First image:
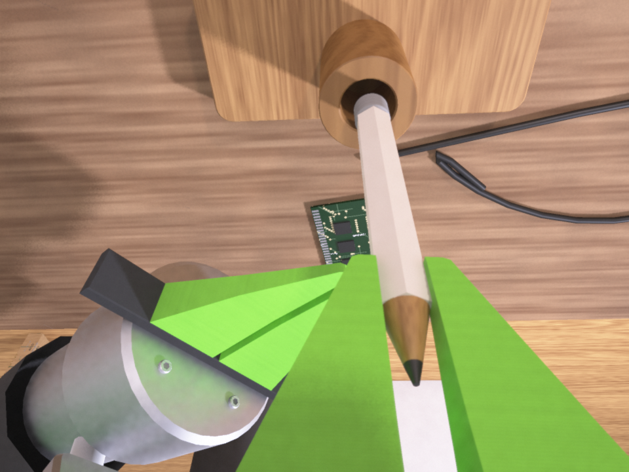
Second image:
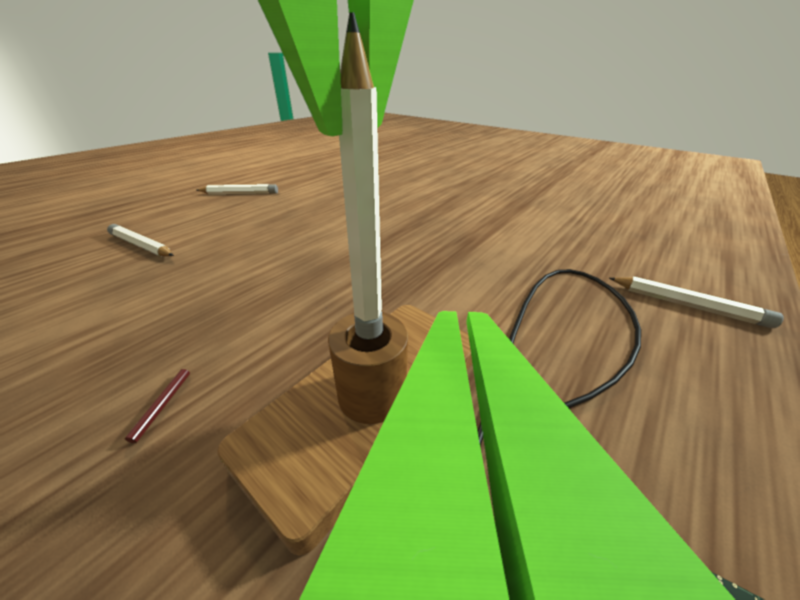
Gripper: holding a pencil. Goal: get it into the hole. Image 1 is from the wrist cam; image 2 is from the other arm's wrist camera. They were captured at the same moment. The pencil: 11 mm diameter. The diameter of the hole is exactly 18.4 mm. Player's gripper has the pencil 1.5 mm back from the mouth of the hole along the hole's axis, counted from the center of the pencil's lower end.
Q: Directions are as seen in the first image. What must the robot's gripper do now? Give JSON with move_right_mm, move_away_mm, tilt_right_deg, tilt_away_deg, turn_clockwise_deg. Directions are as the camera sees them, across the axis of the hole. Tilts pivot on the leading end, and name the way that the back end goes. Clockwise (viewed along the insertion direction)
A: {"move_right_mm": -0.8, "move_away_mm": 0.0, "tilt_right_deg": -1, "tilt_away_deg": 0, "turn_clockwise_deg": 0}
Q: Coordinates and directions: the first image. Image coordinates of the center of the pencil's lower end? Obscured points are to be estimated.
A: (370, 108)
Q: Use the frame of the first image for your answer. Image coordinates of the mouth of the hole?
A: (368, 106)
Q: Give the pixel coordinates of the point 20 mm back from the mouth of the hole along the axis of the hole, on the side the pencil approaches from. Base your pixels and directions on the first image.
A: (372, 136)
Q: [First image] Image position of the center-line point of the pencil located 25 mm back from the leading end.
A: (377, 147)
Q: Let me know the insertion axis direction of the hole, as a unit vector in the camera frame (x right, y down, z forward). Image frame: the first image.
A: [0.03, -0.66, 0.75]
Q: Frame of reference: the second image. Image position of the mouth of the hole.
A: (368, 335)
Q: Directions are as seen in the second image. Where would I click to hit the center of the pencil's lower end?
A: (369, 331)
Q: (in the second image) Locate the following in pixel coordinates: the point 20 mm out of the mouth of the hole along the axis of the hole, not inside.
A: (365, 295)
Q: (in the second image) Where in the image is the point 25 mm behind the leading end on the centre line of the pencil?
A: (366, 280)
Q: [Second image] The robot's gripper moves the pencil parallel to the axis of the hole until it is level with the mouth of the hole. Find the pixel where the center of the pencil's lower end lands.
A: (369, 333)
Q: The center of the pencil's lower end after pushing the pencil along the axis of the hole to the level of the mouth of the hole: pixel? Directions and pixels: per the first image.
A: (370, 106)
